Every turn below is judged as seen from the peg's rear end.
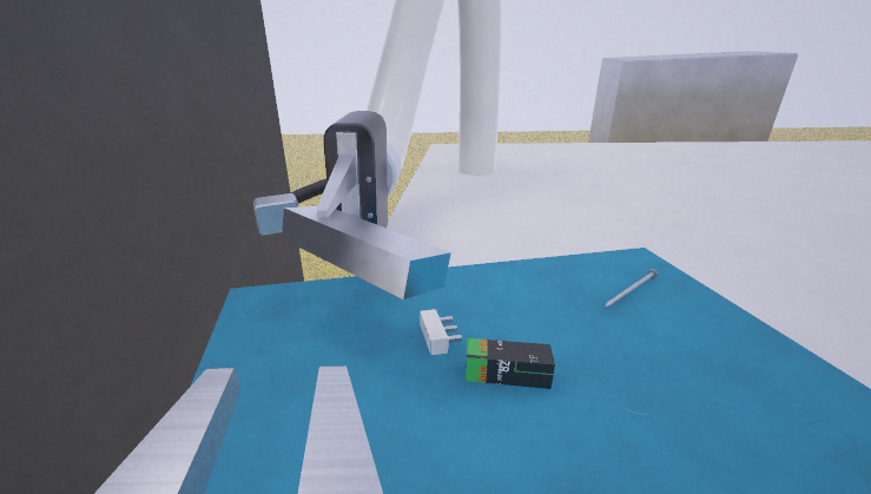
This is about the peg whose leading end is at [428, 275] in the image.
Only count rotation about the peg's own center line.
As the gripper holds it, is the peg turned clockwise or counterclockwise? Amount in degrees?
14° counterclockwise

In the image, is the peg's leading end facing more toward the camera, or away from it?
Toward

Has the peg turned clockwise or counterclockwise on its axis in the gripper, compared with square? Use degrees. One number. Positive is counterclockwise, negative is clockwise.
14
